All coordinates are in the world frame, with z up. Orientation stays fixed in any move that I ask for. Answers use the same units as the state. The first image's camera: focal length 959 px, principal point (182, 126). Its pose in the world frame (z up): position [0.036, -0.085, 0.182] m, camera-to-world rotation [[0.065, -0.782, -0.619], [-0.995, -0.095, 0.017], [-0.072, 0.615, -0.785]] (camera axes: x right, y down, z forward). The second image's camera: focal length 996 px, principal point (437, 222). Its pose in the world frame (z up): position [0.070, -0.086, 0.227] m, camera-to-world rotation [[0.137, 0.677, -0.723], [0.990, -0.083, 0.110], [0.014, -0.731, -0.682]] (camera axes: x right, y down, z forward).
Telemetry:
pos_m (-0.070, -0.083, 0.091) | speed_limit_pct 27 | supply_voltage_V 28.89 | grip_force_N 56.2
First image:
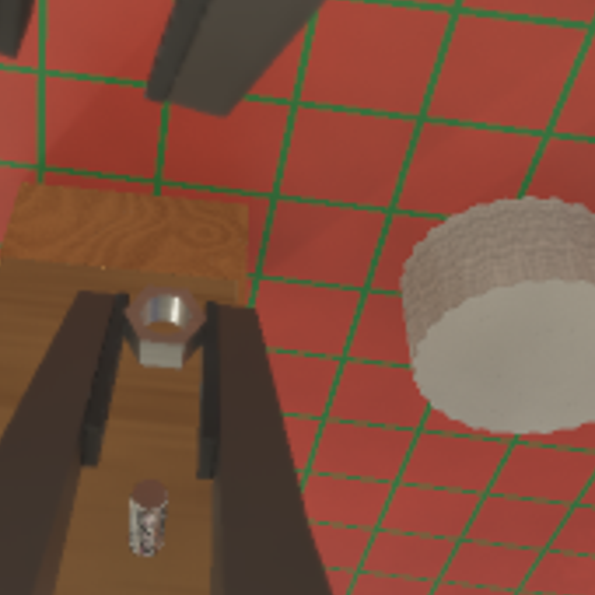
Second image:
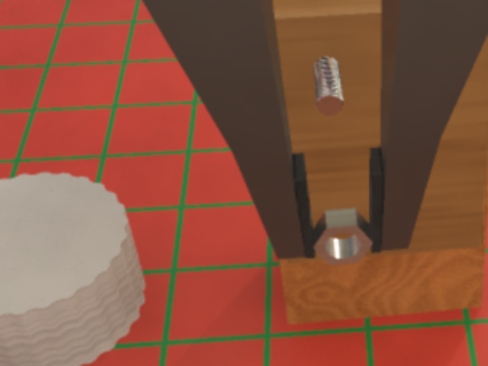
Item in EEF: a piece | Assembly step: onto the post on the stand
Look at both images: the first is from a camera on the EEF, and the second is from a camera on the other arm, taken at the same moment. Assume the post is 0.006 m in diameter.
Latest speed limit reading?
27%
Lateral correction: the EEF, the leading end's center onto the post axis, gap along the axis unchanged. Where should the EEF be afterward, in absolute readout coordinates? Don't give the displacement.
(-0.070, -0.083, 0.091)
